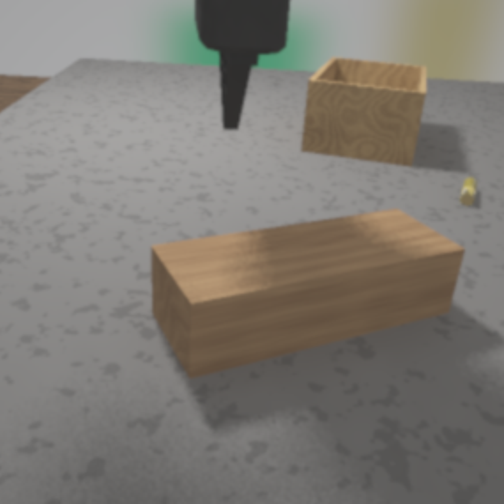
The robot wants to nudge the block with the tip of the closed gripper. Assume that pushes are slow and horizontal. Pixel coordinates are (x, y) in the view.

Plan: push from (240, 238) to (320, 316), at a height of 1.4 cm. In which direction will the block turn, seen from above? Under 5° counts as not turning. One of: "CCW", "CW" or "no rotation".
CCW
